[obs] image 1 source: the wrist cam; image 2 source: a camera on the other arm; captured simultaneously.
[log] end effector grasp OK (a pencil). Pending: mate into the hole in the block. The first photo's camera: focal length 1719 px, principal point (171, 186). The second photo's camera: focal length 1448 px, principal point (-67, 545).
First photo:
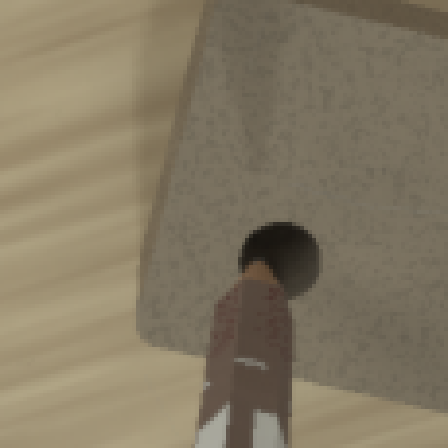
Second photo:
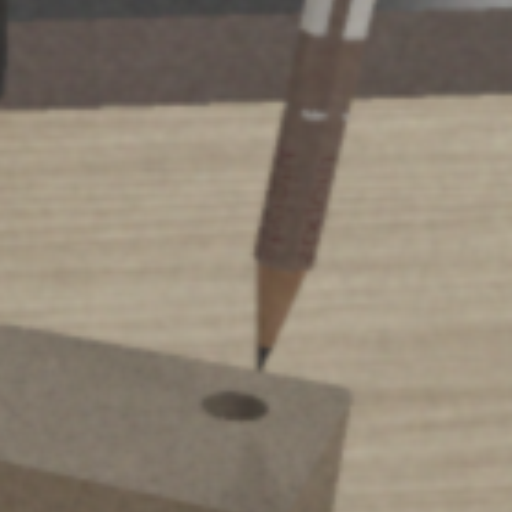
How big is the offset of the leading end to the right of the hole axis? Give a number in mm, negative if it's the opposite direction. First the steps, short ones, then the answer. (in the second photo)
Leading end at (259, 369), hole at (234, 406)
Gap along the axis ≈ 8.6 mm
Pushed straight in, it lands at (253, 415)
Its miss has a component of 19.7 px right
Scale that way ≈ 5.95 px/mm
Offset = 19.7 / 5.95 = 3.3 mm
Answer: 3.3
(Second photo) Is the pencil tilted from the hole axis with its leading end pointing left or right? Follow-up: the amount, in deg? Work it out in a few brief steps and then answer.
Leading end at (259, 369)
50 mm back along its center line: (325, 64)
If it were straight, that would be at (298, 65)
The difference has a component of 27.6 px right
At about 6.86 px/mm, that's 27.6 / 6.86 = 4.0 mm
Its rear end leans asin(4.0 / 50) = 5° that way, so its leading end points left
Answer: left, 5 degrees
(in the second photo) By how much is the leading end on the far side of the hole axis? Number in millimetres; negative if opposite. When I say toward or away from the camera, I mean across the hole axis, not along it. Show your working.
The second photo: leading end at (259, 369), hole at (234, 406)
The first photo: leading end at (259, 259), hole at (280, 261)
Let g be the gap along the axis, d the offset away from the second photo's camera, and s the offset to the right in the second photo
s ≈ 3.3 mm
In the second photo it looks 6.5 mm out along the axis: 0.9 g + 0.44 d = 6.5
In the first photo it looks -0.8 mm out along the axis: 0.31 g + 0.93 d - 0.21 s = -0.8
Solving: g = 8.7 mm, d = -3.0 mm
Answer: -3.0
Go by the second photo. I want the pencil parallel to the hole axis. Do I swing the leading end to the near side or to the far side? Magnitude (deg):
far side, 3 degrees
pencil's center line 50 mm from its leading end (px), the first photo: (244, 426)
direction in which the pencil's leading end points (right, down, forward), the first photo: [0.08, -0.31, 0.95]
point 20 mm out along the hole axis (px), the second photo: (247, 298)
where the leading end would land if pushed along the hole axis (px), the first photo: (256, 240)
